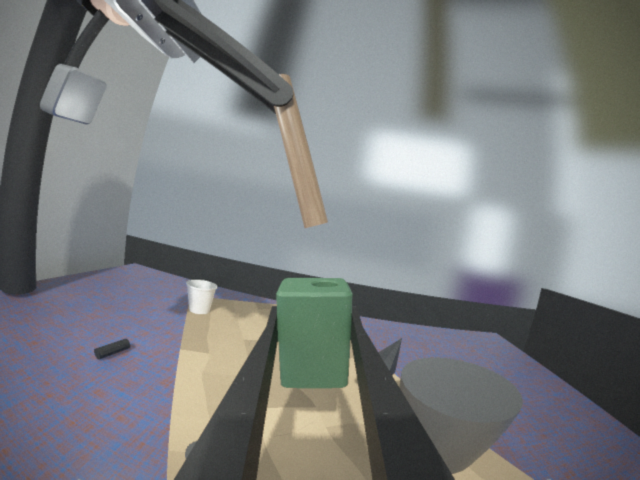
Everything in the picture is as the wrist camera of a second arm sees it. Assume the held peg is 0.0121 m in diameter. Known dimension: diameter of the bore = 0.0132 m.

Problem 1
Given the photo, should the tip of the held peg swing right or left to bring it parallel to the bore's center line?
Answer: Left
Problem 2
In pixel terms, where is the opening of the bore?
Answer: (325, 283)
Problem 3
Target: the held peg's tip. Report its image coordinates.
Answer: (316, 225)
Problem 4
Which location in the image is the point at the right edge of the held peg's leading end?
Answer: (328, 222)
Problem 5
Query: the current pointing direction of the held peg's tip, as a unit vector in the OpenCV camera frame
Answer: [0.24, 0.97, 0.04]
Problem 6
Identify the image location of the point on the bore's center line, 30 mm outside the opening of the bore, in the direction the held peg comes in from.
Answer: (325, 224)
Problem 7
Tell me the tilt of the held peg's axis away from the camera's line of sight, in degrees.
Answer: 90°
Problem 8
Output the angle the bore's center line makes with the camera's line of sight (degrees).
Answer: 76°
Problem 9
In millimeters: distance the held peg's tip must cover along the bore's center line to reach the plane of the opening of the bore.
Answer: 29.5 mm
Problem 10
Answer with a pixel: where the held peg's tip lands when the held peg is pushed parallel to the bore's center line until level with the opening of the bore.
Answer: (316, 283)
